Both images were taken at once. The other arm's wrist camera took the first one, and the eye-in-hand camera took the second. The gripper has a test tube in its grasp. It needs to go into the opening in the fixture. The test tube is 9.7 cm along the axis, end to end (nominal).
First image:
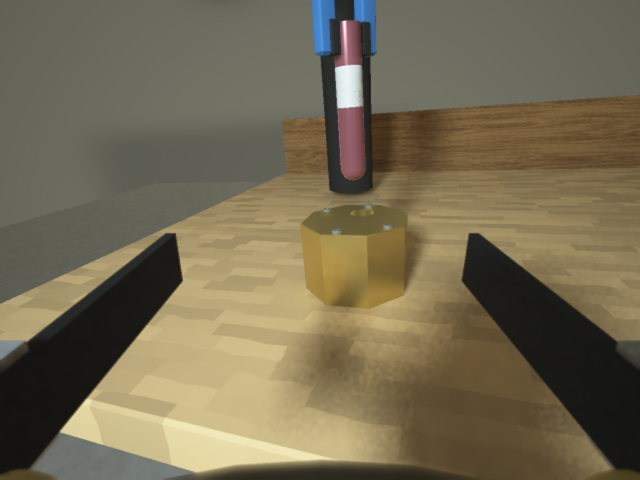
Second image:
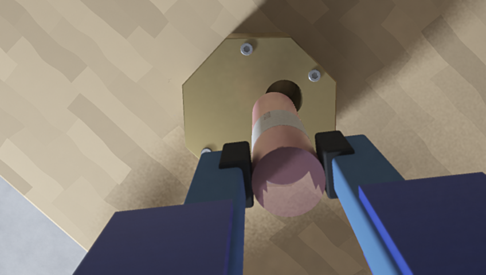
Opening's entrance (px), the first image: (361, 212)
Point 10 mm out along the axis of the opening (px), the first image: (361, 199)
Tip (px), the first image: (353, 179)
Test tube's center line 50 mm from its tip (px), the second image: (278, 136)
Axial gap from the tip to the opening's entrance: 25.9 mm
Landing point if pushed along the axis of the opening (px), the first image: (355, 214)
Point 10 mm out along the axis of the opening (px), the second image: (285, 102)
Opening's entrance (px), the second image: (283, 98)
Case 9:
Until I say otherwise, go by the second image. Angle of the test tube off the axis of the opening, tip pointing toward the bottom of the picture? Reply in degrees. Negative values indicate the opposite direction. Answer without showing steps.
1
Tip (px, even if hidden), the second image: (273, 109)
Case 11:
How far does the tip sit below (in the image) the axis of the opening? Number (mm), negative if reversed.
0.4
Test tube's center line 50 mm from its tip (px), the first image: (350, 105)
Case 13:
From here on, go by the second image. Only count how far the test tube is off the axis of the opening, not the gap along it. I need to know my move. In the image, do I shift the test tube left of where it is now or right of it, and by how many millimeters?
Right of it, 6.0 mm
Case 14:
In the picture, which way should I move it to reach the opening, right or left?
right
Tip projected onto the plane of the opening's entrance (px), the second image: (271, 99)
